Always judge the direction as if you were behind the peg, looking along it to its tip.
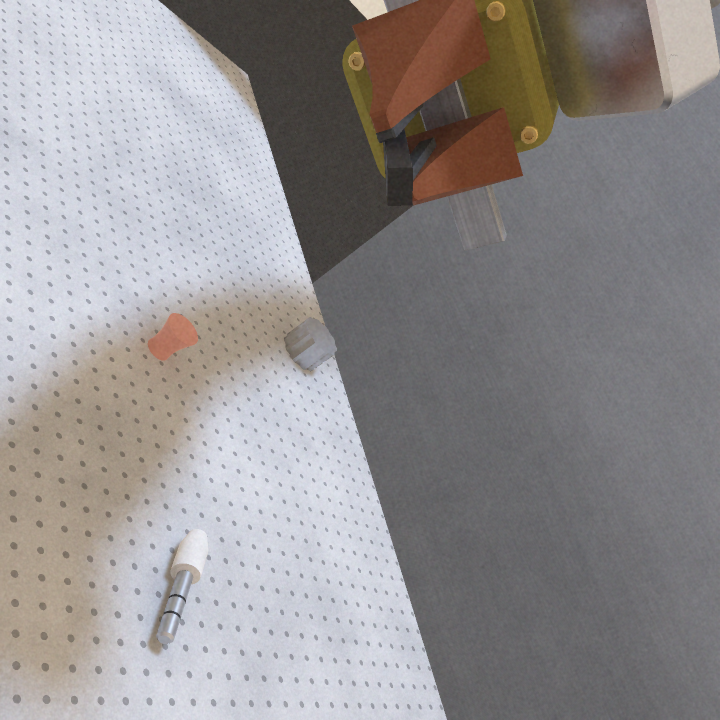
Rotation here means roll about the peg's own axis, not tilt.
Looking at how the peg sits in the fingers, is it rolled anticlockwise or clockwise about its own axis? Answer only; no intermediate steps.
Anticlockwise

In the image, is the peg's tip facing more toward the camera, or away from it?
Toward
